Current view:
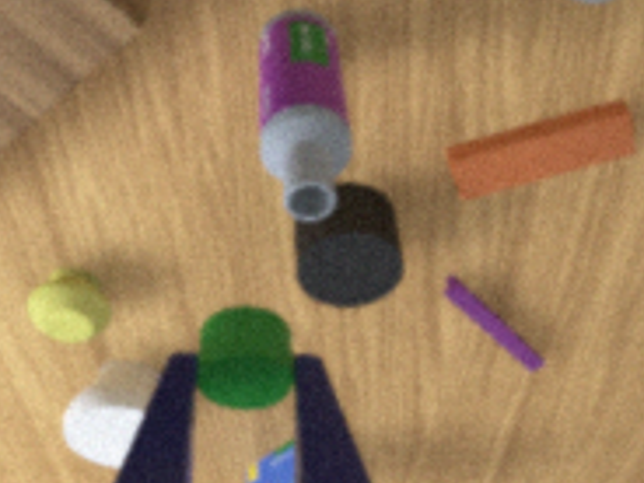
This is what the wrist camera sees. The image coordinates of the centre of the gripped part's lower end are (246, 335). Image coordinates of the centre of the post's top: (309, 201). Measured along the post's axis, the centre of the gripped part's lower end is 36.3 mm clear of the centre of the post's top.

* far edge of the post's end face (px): (309, 220)
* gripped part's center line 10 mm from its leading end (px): (245, 377)
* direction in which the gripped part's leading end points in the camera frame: [0.02, -0.78, 0.62]
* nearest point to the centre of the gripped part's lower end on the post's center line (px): (317, 329)
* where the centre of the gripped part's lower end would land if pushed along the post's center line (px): (248, 208)
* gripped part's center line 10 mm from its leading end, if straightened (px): (245, 377)
